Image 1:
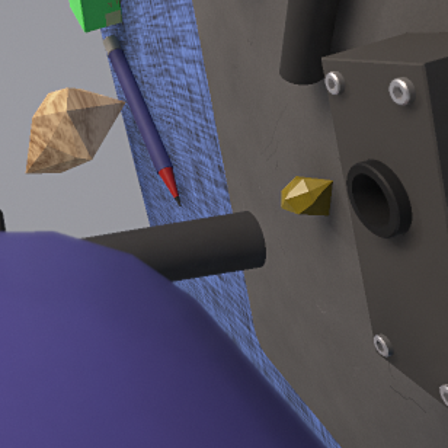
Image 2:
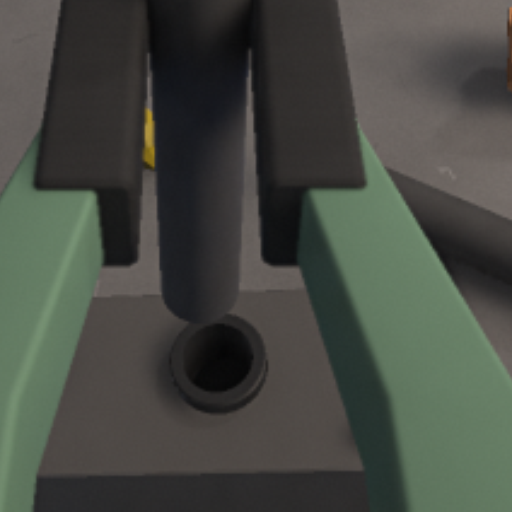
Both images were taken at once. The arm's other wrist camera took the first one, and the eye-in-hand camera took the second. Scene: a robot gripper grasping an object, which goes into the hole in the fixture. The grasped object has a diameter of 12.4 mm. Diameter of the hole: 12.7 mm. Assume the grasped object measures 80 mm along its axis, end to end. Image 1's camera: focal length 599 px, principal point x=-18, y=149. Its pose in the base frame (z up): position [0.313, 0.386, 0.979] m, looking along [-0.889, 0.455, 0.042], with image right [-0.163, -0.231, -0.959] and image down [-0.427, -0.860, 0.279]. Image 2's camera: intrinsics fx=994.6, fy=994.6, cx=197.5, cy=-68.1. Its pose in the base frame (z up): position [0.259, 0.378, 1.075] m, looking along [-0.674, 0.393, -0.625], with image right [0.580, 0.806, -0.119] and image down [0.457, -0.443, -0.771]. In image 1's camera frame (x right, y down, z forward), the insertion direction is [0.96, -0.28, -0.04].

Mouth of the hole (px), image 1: x=370, y=200
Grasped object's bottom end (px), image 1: x=252, y=239
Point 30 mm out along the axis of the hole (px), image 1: x=237, y=237
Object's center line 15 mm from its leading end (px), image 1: x=184, y=250
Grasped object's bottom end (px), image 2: x=200, y=286
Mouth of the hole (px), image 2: x=217, y=357
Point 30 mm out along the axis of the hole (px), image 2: x=197, y=262
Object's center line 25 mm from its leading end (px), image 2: x=199, y=189
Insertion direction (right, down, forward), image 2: [0.12, 0.77, 0.63]
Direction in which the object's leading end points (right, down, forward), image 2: [0.00, 0.78, 0.63]
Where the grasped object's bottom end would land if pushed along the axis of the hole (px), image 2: x=218, y=374
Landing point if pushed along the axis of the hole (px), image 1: x=379, y=203
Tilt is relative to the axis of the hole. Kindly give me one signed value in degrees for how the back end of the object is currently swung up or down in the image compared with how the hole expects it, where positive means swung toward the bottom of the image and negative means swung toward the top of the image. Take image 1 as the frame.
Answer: -6°
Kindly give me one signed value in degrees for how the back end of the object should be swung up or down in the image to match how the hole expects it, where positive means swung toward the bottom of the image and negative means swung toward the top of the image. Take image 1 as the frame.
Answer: +6°
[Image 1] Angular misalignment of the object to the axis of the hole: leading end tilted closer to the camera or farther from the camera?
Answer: Farther
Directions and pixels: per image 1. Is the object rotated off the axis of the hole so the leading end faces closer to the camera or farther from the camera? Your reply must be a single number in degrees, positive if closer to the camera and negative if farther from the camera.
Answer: -3
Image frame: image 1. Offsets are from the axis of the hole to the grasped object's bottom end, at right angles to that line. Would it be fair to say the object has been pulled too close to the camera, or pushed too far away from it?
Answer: pulled
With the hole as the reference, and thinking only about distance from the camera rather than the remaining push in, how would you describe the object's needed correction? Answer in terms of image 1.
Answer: Further from the camera
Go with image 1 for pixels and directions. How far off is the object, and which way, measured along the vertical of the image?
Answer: 1 mm toward the bottom
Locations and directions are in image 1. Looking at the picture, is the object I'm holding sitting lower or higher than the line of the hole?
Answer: lower
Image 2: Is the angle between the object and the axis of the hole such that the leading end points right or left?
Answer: Left
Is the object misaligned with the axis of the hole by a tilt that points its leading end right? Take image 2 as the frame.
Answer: No
